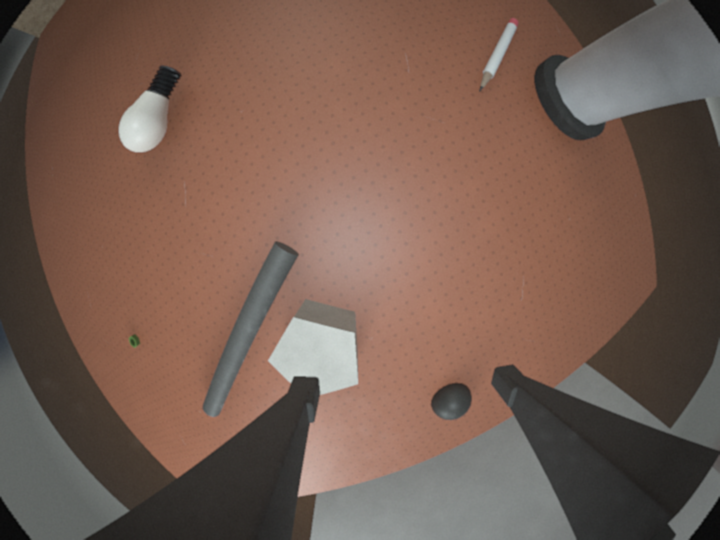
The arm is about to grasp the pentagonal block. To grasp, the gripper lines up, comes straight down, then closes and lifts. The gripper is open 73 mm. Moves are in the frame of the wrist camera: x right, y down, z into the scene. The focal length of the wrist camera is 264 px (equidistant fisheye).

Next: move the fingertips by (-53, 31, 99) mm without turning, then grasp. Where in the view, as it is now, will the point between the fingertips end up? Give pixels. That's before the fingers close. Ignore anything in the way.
(318, 367)

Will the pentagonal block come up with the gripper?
Yes.

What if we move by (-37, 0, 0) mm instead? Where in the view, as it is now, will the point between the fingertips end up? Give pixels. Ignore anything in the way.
(319, 385)

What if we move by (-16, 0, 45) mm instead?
(368, 352)
